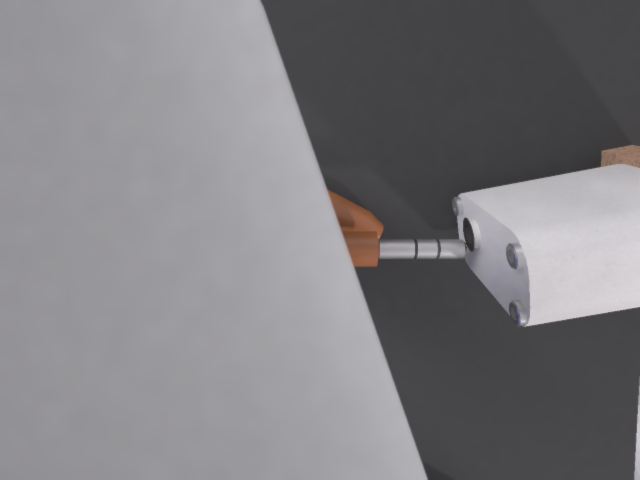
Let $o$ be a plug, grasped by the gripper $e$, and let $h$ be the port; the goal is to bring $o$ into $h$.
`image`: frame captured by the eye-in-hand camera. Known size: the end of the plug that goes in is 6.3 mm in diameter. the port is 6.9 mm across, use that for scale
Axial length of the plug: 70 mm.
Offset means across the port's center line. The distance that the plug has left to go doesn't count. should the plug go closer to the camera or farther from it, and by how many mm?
closer to the camera, 2.5 mm
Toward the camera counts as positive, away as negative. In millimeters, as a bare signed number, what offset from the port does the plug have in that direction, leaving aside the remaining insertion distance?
-2.5
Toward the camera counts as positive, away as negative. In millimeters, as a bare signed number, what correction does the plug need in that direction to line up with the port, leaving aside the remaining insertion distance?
2.5
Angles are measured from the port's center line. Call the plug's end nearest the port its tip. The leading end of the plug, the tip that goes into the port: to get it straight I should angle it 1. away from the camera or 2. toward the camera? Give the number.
2
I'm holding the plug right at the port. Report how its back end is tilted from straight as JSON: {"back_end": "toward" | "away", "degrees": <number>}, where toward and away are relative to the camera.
{"back_end": "toward", "degrees": 4.3}
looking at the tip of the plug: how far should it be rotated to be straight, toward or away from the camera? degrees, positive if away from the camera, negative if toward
-4.3°
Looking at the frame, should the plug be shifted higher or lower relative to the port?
Higher
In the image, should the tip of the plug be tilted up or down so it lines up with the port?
up
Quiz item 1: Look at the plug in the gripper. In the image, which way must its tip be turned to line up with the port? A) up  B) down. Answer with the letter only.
A
